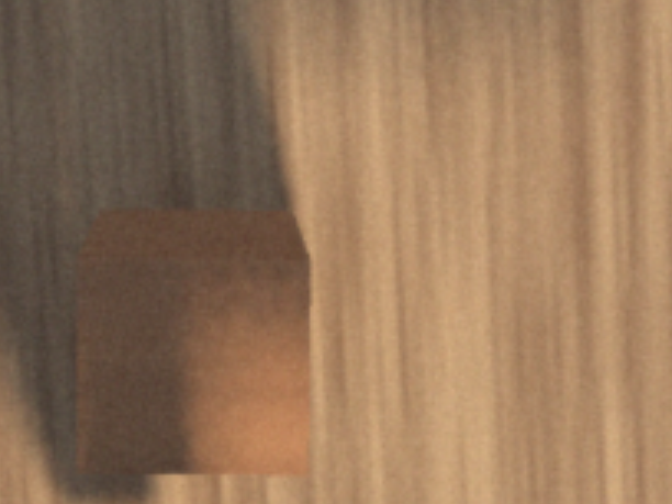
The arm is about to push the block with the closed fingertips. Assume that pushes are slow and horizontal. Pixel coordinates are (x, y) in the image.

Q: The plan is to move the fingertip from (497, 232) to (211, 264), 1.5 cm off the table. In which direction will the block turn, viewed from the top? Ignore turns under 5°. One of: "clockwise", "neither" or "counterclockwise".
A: counterclockwise
